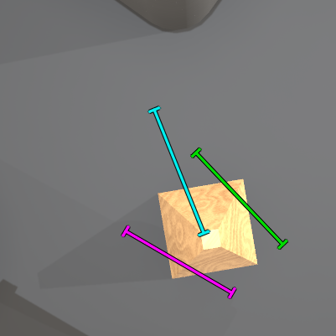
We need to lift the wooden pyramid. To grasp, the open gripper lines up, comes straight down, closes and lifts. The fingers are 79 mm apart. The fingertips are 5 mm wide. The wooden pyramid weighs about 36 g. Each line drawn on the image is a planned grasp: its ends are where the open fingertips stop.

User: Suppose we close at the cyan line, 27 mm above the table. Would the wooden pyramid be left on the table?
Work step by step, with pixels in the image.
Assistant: Open fingertips: [154, 109] and [203, 233]
Way in: a finger hits the wooden pyramid at [209, 239].
Answer: Yes
